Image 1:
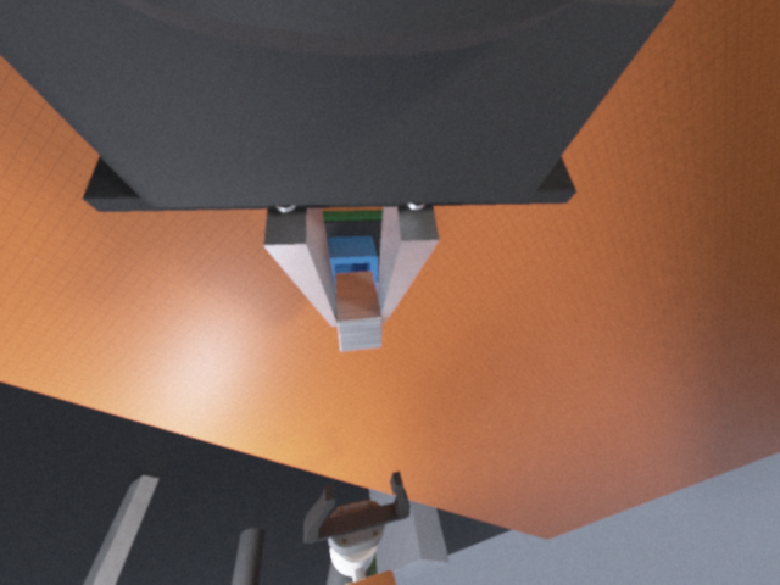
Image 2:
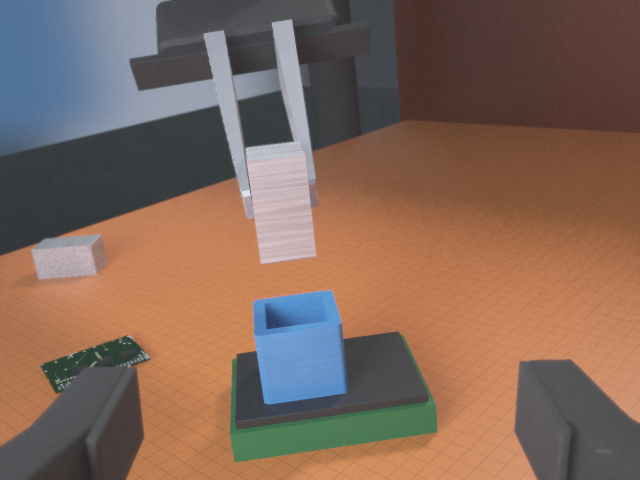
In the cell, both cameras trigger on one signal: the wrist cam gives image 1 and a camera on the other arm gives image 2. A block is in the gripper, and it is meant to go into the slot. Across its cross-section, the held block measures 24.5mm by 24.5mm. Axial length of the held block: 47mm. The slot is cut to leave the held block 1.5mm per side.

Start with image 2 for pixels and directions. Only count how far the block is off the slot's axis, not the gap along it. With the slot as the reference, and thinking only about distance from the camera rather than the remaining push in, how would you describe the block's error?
Further from the camera than the target
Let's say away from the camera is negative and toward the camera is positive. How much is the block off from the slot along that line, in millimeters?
-10.6 mm
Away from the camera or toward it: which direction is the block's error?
Away from the camera.
